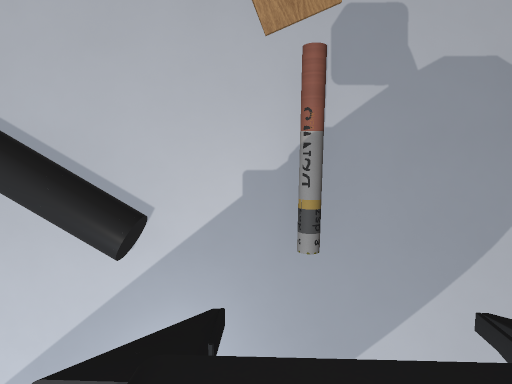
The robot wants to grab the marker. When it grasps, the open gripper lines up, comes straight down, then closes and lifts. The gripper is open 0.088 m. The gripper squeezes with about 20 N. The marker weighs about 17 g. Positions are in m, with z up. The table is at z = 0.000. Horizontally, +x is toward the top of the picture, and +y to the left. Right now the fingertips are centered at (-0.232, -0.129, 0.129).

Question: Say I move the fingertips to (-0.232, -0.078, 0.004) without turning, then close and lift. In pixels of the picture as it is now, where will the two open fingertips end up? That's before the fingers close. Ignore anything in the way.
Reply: (180, 234) and (300, 234)

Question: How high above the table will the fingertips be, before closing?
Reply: 0.004 m

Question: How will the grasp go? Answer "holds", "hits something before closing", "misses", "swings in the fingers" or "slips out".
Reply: hits something before closing
